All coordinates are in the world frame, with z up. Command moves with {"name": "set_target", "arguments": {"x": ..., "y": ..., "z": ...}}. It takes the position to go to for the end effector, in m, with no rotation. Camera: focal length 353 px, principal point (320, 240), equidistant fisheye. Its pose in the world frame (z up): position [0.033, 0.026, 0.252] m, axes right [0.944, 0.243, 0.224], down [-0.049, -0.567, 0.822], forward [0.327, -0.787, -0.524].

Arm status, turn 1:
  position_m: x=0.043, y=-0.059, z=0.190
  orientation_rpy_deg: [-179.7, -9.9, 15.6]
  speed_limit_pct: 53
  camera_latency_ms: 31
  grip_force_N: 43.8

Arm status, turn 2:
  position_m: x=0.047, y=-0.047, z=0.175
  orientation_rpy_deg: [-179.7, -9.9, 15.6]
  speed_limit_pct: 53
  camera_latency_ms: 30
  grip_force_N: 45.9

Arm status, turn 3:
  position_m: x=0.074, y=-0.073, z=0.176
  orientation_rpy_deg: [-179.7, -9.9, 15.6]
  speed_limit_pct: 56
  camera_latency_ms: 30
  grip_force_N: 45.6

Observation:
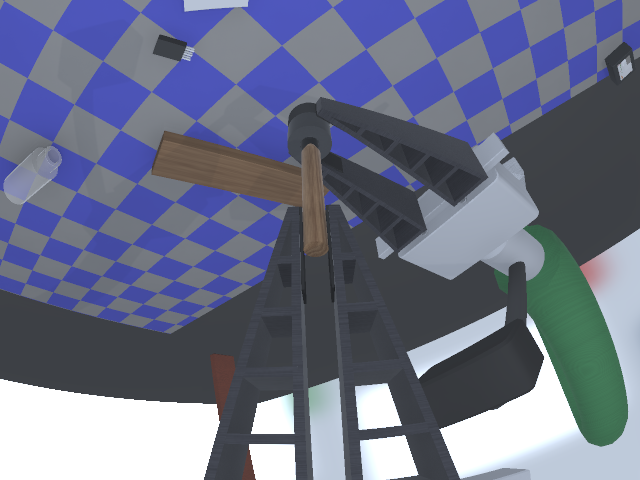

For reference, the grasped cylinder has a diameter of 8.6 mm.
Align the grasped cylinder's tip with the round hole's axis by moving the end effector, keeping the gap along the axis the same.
{"name": "set_target", "arguments": {"x": 0.075, "y": -0.076, "z": 0.176}}

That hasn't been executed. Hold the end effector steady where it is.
{"name": "set_target", "arguments": {"x": 0.074, "y": -0.073, "z": 0.176}}

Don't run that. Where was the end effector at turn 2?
x=0.047, y=-0.047, z=0.175
